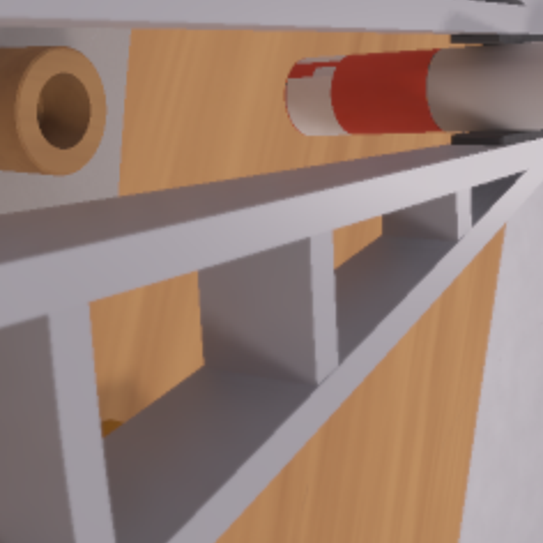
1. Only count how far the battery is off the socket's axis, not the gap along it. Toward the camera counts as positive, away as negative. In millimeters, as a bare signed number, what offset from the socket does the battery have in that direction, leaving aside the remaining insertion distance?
-9.3

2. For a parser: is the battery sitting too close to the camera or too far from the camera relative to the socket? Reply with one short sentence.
It is too far from the camera.

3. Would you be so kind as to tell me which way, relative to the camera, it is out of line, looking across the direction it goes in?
Away from the camera

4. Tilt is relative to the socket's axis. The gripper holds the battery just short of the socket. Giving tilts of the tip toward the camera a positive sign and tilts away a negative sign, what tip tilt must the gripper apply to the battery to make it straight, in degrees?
+3°

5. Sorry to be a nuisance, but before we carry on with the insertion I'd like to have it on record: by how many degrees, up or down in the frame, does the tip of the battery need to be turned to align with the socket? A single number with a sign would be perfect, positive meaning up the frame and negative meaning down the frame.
+3°

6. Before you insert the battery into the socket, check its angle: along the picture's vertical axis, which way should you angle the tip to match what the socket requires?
Up

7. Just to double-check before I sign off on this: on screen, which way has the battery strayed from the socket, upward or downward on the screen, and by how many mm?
Upward, 2.7 mm
